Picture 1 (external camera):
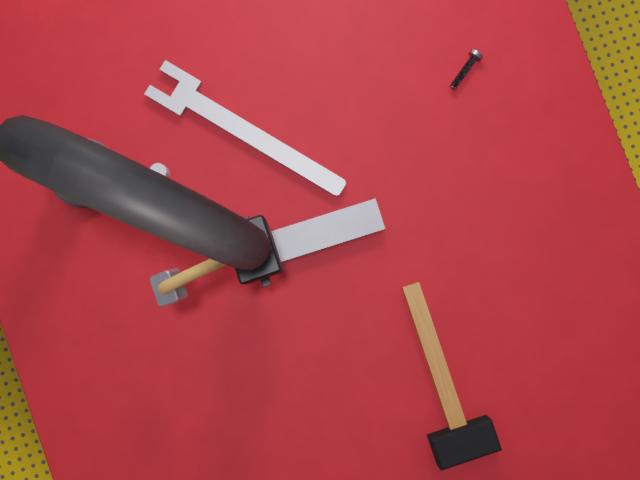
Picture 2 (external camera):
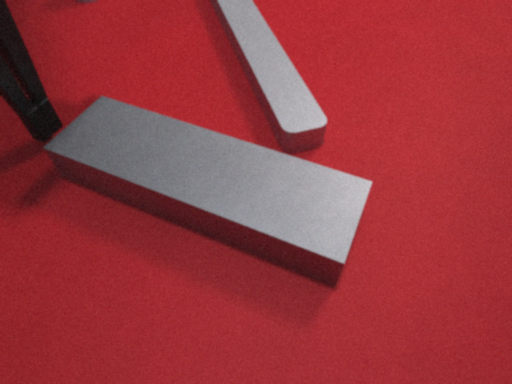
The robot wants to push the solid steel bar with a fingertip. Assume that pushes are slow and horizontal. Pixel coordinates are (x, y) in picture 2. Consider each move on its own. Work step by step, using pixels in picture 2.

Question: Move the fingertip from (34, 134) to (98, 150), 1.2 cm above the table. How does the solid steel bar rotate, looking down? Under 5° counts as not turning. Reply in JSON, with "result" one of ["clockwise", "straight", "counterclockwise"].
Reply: Center of mass: (203, 178)
Looking along the push, its line passes 0.1 cm right of the center of mass.
That leaves almost no lever to turn it.
Answer: {"result": "straight"}

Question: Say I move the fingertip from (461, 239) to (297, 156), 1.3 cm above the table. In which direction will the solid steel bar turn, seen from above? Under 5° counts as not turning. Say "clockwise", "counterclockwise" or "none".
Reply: Center of mass: (203, 178)
Looking along the push, its line passes 3.4 cm right of the center of mass.
Pushing on the right turns it counterclockwise.
Answer: counterclockwise
